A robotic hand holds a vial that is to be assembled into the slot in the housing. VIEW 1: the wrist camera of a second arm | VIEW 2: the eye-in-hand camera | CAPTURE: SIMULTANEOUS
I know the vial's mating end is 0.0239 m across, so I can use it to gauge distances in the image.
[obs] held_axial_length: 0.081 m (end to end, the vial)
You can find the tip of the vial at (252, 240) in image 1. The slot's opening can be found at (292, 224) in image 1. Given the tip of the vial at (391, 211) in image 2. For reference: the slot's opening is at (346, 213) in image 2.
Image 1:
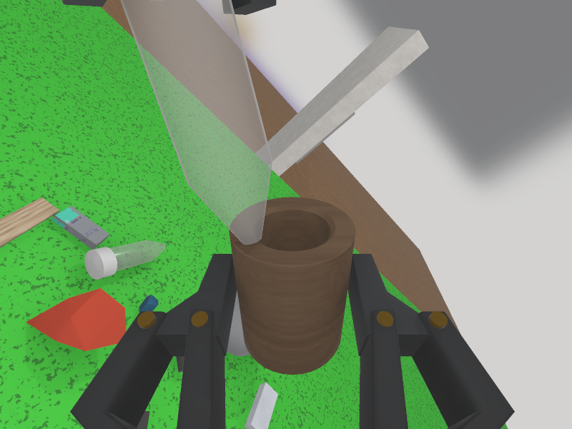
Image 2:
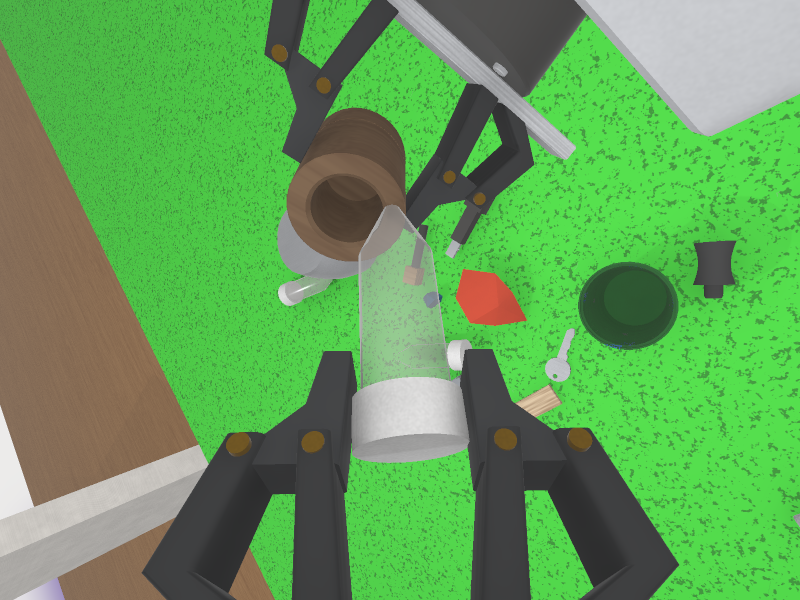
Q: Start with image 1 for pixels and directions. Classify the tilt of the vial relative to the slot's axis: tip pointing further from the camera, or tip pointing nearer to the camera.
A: Nearer

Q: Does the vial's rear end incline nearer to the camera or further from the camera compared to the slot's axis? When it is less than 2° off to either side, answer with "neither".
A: Further

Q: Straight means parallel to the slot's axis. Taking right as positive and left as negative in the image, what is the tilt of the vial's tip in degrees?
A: 12°

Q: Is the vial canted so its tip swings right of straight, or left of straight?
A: Right

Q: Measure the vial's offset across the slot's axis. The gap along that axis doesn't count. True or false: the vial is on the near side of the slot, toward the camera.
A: True

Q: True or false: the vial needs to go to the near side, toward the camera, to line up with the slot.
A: False

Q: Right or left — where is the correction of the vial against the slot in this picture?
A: Right

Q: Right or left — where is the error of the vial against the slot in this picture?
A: Left
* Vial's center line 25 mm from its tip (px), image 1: (226, 158)
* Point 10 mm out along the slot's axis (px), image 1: (292, 198)
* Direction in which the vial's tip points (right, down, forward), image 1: [0.23, 0.91, 0.33]
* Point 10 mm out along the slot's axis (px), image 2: (343, 227)
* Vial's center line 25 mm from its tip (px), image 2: (396, 267)
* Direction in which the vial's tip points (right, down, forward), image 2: [-0.08, -0.85, 0.53]
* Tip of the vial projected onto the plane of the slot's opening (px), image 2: (391, 209)
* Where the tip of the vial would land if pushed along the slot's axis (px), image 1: (252, 243)

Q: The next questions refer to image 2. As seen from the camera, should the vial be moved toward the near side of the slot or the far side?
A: far

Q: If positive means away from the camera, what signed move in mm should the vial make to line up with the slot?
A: +4.2 mm

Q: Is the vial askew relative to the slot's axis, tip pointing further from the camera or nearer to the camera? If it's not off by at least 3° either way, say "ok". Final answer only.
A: Nearer

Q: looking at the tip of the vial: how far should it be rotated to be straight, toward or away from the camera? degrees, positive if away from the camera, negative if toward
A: +16°

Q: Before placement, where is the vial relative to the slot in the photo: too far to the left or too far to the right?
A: It's too far to the right.

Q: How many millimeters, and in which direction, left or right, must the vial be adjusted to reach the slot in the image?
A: 15.4 mm, left
